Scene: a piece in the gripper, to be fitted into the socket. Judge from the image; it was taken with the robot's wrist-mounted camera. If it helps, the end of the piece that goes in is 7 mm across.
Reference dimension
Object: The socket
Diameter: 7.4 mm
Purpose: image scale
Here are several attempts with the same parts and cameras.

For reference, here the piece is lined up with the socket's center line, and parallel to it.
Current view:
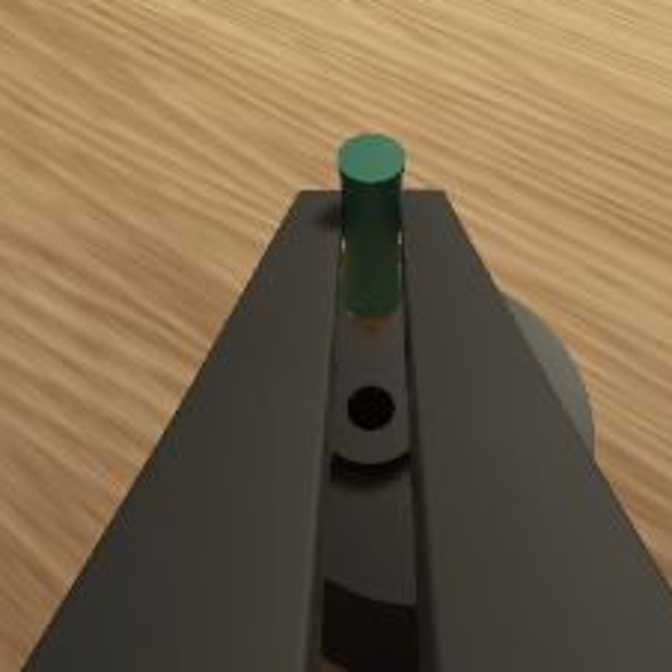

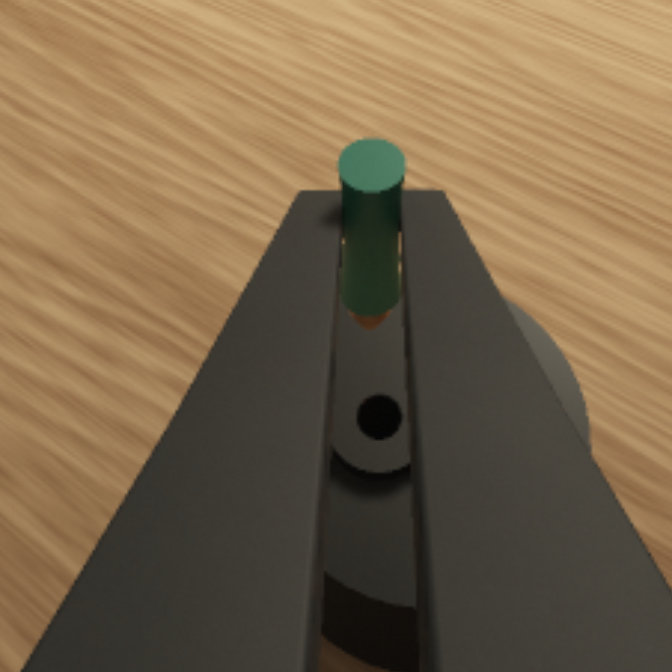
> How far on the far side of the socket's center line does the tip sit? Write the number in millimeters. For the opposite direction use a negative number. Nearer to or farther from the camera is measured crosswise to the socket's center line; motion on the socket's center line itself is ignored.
-3.0

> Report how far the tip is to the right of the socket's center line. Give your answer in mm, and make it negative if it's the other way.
-1.7

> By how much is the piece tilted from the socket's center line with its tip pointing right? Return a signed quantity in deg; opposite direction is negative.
0

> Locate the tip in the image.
[369, 320]

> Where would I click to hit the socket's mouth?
[379, 416]

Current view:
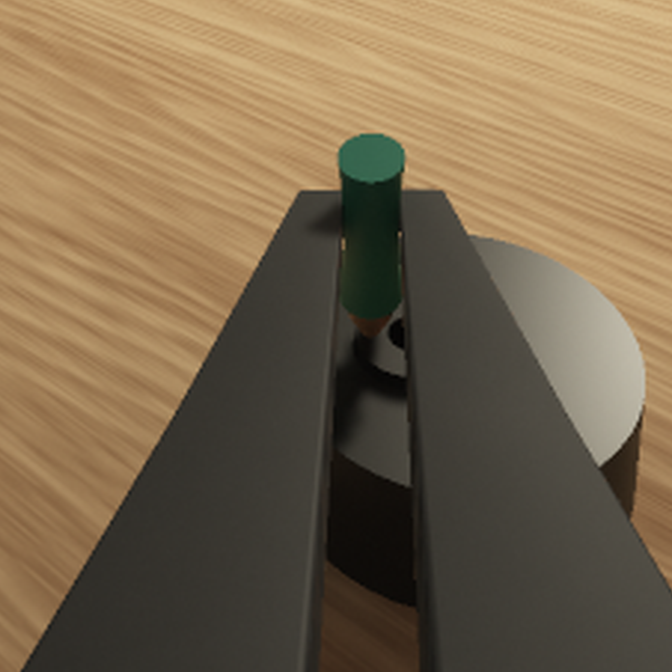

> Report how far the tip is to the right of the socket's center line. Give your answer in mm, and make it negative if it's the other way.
-6.5

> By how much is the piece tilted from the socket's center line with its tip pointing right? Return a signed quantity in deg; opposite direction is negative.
2

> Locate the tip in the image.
[370, 328]

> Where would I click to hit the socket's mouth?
[412, 333]

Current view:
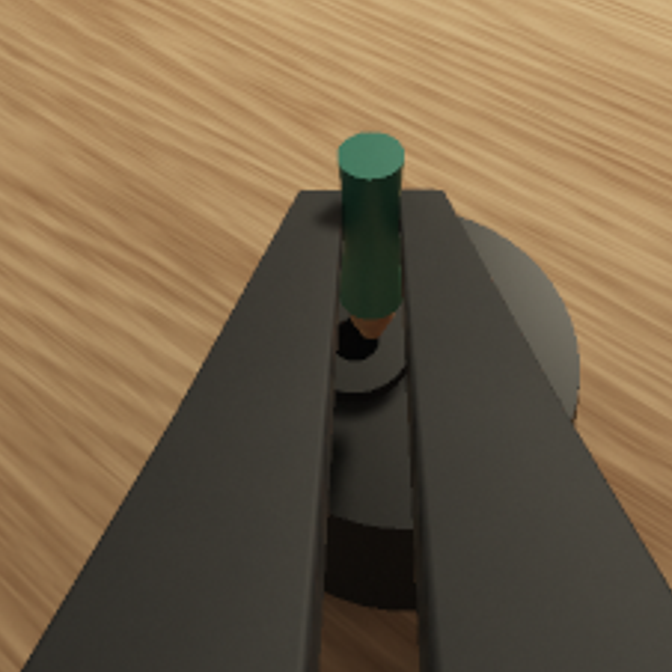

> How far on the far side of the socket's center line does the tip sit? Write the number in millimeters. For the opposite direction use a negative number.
-3.8

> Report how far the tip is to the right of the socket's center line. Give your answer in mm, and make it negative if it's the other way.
2.6

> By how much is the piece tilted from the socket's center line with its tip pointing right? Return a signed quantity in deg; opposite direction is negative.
0

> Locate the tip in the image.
[371, 330]

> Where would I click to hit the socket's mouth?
[355, 339]

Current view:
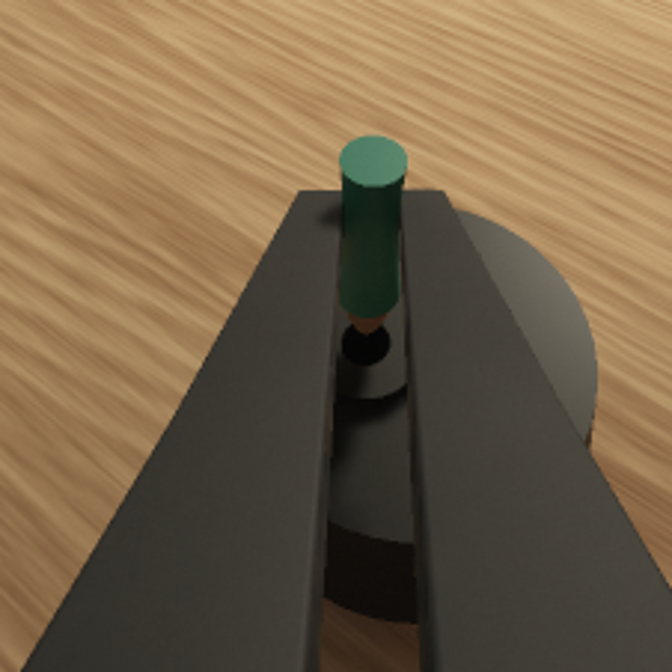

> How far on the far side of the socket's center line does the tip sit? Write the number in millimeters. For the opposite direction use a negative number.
1.6

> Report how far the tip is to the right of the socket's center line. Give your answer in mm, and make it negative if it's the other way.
0.1

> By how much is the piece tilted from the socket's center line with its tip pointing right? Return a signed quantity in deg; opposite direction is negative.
-2

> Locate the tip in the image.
[366, 324]

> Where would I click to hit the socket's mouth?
[365, 342]

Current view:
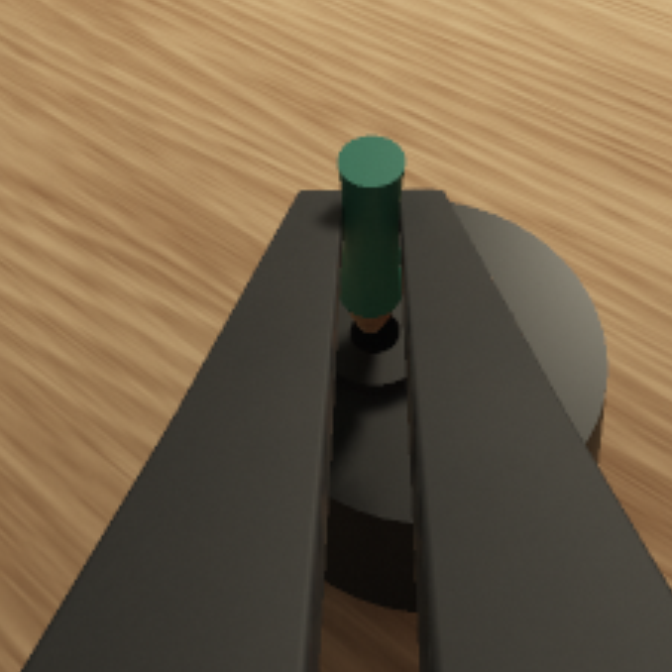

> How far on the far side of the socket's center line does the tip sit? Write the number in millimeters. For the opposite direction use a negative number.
1.0

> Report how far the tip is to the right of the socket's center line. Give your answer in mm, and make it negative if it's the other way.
-0.7

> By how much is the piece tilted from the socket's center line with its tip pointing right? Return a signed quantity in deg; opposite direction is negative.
0

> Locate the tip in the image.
[370, 324]

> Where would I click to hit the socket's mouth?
[374, 331]

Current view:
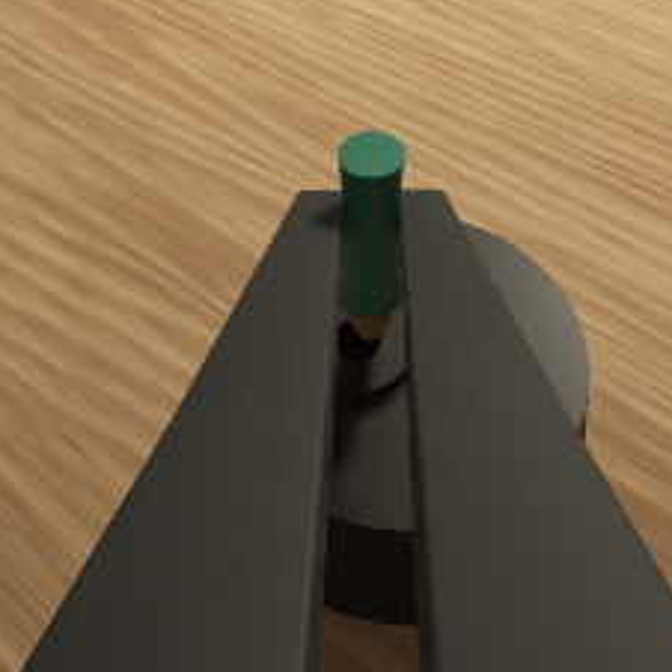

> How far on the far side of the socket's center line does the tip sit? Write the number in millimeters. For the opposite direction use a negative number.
-0.1

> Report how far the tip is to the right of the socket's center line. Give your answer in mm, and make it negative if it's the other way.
2.2

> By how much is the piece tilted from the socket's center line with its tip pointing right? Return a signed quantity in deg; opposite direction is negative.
0

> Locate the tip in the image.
[370, 331]

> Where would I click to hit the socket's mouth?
[356, 339]

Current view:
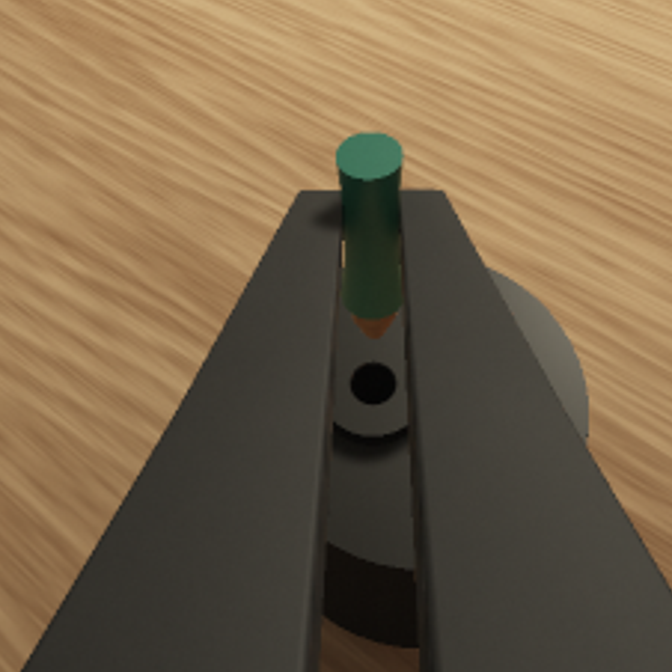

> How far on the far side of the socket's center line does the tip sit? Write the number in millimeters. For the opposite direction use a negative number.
-6.5

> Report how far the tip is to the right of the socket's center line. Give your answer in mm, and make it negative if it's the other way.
0.2

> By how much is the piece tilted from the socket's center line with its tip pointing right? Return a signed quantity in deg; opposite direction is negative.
1

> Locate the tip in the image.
[374, 330]

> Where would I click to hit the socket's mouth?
[373, 383]
